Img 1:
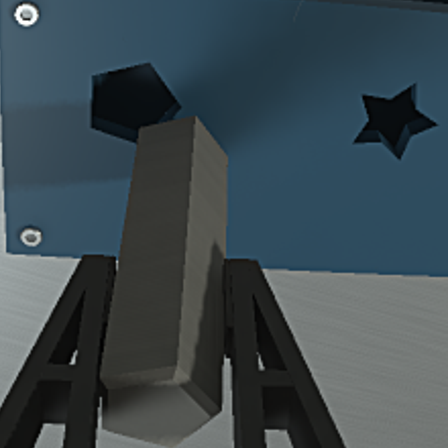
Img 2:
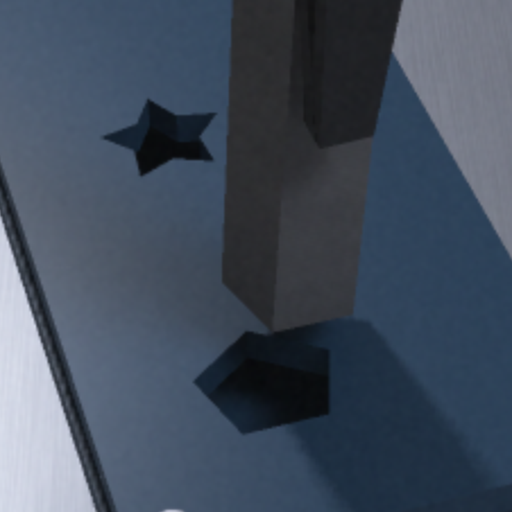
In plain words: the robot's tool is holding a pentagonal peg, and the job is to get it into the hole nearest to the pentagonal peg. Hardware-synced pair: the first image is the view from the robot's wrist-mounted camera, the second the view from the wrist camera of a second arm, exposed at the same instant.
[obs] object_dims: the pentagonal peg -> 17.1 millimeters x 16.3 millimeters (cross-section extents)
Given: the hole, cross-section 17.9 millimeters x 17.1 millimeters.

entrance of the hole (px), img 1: (131, 104)
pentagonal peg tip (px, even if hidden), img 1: (179, 150)
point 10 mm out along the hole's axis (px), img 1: (128, 130)
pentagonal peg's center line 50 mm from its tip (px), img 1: (160, 344)
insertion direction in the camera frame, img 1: [0.02, -0.53, 0.85]
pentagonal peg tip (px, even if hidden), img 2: (292, 290)
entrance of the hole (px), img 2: (268, 381)
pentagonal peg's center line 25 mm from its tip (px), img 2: (304, 139)
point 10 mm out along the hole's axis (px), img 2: (266, 324)
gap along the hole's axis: 5.3 mm
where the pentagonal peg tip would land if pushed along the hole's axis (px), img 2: (293, 320)
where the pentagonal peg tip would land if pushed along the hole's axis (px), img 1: (179, 136)

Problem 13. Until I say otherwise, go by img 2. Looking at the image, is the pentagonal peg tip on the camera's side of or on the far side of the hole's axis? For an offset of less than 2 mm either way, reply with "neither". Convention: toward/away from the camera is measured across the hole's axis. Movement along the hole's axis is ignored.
far side

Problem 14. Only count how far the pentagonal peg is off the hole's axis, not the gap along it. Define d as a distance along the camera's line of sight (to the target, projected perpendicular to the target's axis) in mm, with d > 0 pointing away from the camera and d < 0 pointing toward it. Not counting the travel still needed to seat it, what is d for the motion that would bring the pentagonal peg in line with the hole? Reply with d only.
-10.7

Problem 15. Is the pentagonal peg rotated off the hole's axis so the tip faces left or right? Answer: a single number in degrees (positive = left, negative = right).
4

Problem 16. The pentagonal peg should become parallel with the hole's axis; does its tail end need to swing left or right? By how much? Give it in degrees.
left, 4°

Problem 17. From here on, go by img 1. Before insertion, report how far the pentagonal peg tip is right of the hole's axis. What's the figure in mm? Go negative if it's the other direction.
9.3

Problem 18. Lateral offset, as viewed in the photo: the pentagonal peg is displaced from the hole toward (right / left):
Right
